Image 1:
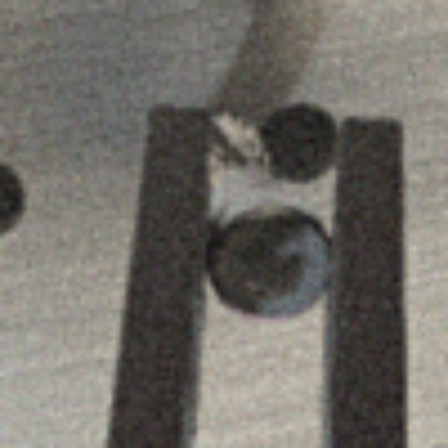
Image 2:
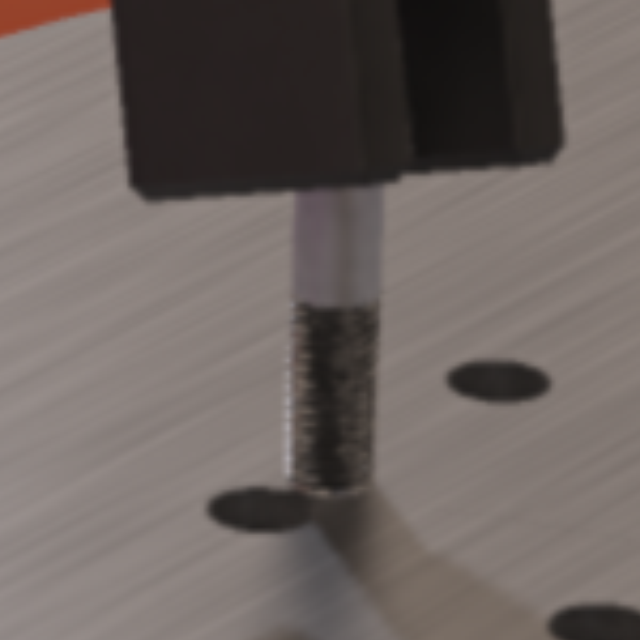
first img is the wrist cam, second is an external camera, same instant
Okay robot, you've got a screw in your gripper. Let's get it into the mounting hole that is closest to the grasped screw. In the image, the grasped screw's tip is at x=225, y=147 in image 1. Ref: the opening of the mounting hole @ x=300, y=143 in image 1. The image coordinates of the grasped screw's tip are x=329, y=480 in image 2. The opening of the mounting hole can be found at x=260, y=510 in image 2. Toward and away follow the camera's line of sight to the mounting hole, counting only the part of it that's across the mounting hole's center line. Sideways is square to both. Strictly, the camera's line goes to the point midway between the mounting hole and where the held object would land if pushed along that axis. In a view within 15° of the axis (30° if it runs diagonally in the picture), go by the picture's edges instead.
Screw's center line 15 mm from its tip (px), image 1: x=254, y=221
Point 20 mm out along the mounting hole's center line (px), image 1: x=347, y=245
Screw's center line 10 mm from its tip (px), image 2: x=335, y=313
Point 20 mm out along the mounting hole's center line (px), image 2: x=272, y=169
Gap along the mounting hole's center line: 0 mm
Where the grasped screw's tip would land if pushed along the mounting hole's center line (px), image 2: x=329, y=483
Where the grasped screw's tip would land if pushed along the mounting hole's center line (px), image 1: x=224, y=146

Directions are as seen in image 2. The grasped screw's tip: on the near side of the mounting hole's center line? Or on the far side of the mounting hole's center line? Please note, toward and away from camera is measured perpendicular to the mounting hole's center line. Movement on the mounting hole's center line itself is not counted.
Far side

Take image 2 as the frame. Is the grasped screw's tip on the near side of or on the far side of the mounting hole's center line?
Far side

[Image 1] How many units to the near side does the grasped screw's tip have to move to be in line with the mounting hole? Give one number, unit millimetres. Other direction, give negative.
-2

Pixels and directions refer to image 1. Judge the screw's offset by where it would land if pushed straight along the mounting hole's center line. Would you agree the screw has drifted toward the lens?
Yes
